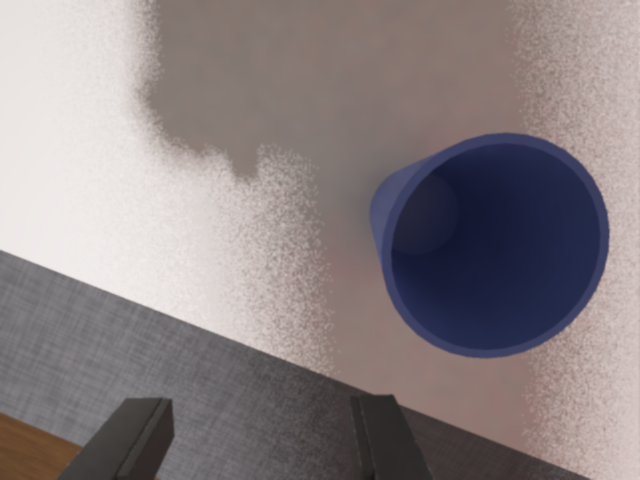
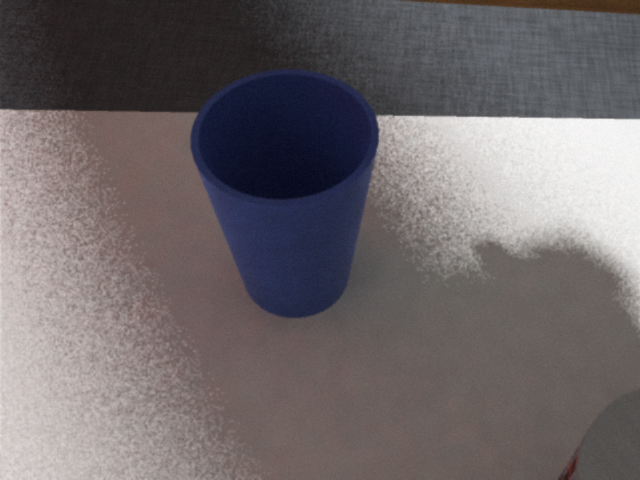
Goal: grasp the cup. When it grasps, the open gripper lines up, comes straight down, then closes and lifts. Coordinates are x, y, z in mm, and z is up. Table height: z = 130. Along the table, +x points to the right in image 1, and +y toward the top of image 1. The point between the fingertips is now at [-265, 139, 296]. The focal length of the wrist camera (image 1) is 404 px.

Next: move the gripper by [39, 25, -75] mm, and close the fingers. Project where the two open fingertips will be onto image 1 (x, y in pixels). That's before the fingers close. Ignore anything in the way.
[332, 238] and [427, 238]

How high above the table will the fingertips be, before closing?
91 mm

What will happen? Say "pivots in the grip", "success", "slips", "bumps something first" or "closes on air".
success
